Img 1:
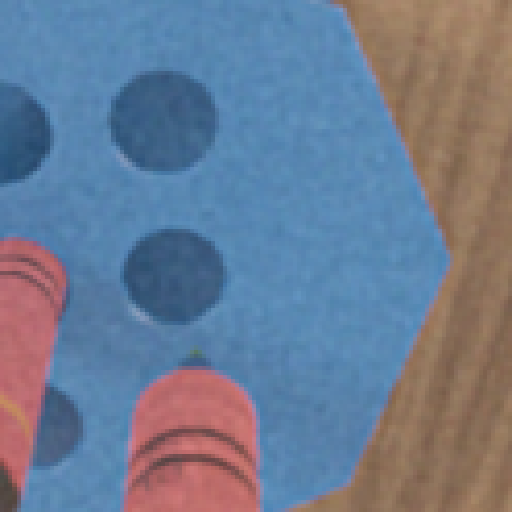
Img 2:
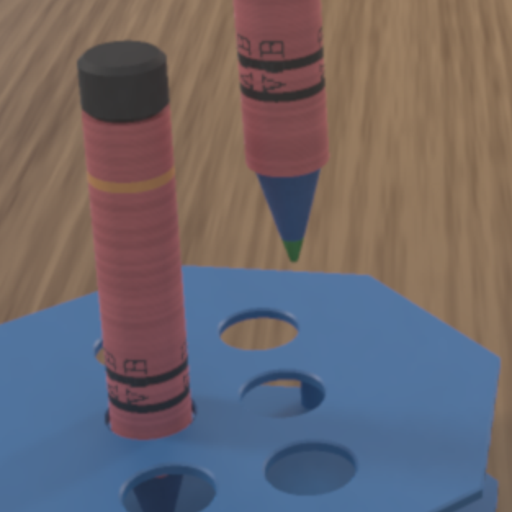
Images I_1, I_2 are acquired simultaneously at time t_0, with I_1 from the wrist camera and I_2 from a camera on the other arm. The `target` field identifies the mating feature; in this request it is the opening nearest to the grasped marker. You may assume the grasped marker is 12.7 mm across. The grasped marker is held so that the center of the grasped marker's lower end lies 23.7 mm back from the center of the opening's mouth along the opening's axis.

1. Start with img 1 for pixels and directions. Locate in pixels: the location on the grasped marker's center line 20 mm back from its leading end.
(194, 436)
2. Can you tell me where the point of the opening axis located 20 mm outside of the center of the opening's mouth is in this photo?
(173, 341)
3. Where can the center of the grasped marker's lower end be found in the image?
(196, 353)
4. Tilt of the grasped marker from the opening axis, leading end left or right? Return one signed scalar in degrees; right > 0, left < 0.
1
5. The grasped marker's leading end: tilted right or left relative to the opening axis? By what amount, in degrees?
right, 1 deg
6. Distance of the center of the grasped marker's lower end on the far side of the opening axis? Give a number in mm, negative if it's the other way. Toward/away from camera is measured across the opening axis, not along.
-0.2
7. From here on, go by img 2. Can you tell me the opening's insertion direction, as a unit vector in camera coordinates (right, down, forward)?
[-0.01, 0.92, 0.40]
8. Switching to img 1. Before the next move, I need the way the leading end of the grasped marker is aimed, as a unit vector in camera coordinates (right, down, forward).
[0.02, -0.51, 0.86]
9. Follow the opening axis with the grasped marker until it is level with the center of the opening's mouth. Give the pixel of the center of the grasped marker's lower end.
(194, 277)
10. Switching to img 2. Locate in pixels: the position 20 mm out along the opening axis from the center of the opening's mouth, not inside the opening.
(278, 283)
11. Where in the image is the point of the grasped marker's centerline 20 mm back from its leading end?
(286, 144)
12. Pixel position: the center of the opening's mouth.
(282, 392)
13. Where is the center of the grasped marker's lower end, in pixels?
(294, 260)
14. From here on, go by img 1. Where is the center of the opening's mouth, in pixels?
(173, 278)
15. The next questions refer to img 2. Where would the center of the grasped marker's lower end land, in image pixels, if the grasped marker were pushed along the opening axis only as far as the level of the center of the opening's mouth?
(299, 389)
